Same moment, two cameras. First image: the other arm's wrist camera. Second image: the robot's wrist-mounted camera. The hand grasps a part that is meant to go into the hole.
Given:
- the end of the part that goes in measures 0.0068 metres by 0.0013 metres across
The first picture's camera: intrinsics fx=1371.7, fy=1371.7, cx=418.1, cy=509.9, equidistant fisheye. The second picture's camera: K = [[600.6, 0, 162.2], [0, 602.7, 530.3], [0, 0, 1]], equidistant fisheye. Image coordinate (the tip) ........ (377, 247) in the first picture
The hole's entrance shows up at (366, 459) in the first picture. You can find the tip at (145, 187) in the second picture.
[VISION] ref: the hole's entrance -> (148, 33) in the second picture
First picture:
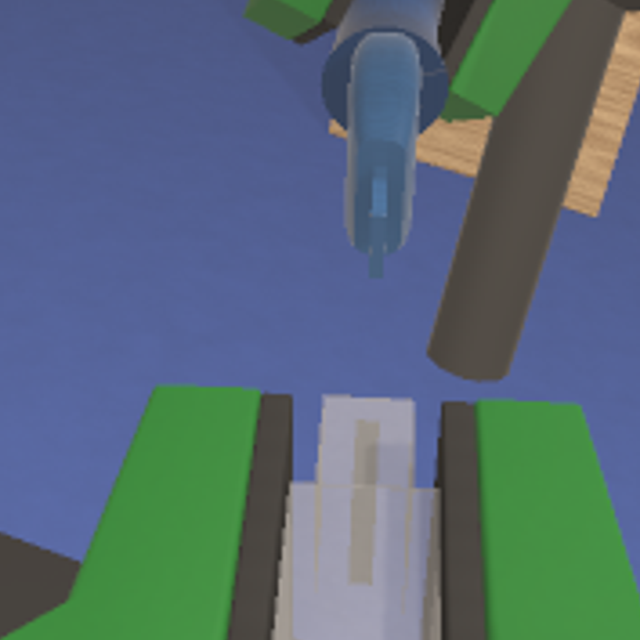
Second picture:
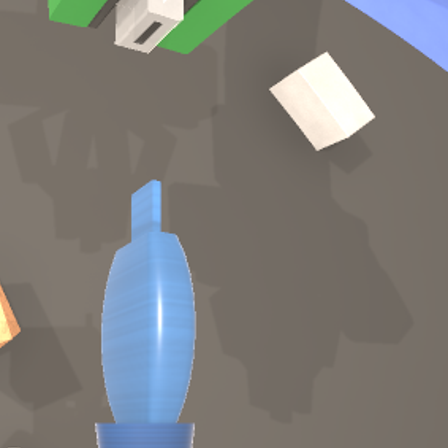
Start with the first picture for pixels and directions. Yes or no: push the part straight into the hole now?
Yes. It's lined up and straight, so push it straight in.

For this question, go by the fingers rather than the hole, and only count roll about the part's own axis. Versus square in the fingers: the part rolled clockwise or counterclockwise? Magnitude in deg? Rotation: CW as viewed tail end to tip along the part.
clockwise, 27°

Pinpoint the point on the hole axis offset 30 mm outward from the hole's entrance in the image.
(377, 245)

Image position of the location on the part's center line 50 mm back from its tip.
(387, 37)

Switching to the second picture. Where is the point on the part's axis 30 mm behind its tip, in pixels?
(145, 385)

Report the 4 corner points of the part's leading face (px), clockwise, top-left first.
(131, 194), (152, 179), (160, 181), (139, 195)

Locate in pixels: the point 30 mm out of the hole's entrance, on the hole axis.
(145, 189)

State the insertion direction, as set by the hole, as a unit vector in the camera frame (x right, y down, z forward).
[0.00, -0.98, -0.17]

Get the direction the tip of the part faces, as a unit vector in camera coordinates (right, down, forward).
[0.00, -0.98, -0.17]

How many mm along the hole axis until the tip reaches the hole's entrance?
30 mm

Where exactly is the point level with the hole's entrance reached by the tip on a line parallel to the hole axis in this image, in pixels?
(148, 33)

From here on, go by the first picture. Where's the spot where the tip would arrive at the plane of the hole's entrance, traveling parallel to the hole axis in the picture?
(366, 459)

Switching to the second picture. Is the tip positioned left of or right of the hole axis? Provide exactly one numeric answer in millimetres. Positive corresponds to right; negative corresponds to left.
0
